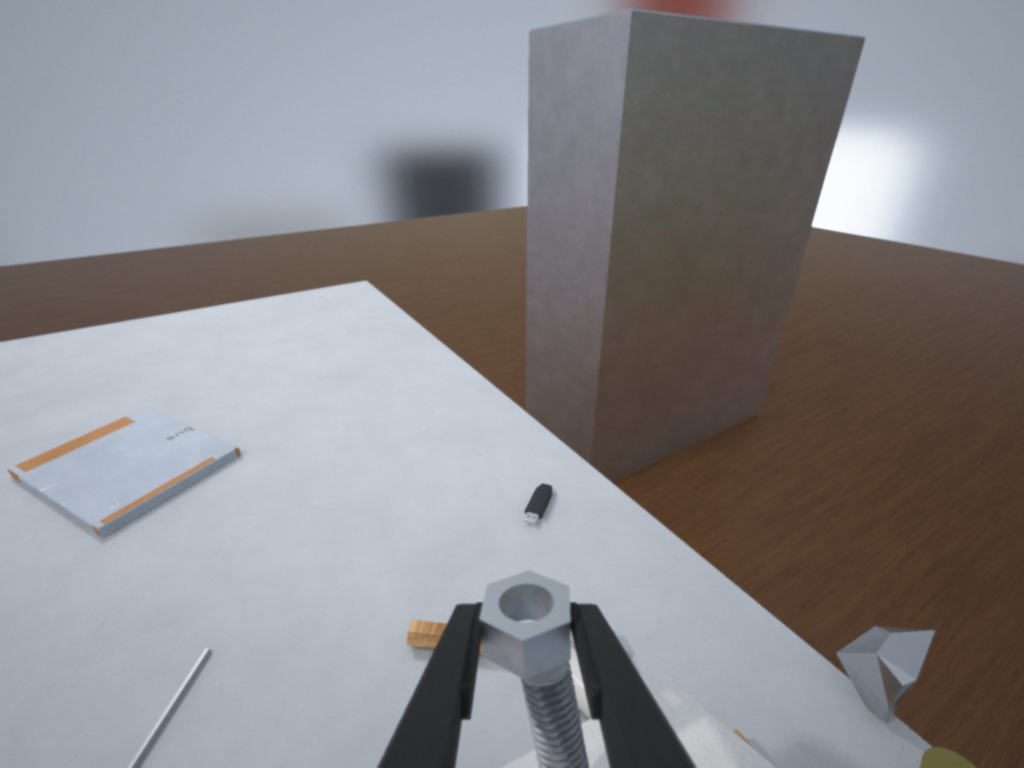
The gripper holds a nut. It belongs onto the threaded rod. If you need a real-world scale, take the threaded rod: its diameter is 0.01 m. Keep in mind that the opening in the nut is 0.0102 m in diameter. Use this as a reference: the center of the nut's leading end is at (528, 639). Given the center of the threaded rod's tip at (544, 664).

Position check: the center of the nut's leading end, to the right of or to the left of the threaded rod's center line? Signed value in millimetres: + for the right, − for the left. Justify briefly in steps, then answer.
Leading end at (528, 639), threaded rod at (544, 664)
Gap along the axis ≈ 5.6 mm
Pushed straight on, it lands at (533, 666)
Its miss has a component of 11.0 px to the left
Scale that way ≈ 5.26 px/mm
Offset = 11.0 / 5.26 = 2.1 mm
So: -2.1

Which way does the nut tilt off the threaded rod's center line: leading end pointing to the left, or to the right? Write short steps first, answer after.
Leading end at (528, 639)
10 mm back along its center line: (525, 595)
If it were straight, that would be at (518, 590)
The difference has a component of 6.7 px to the right
At about 5.41 px/mm, that's 6.7 / 5.41 = 1.2 mm
Its tail end leans asin(1.2 / 10) = 7° that way, so its leading end points to the left
So: left

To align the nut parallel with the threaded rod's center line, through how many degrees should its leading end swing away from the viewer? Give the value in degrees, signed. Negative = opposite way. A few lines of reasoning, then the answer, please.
If it were straight, the nut would be seen about 57° from end-on
It's seen about 47° from end-on
Its tail end leans 57 - 47 = 10° toward the viewer, so its leading end points away from the viewer
So: -10

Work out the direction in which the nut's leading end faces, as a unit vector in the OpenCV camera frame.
[0.05, 0.96, 0.28]

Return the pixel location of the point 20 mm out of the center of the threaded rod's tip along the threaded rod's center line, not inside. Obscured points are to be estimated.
(525, 566)
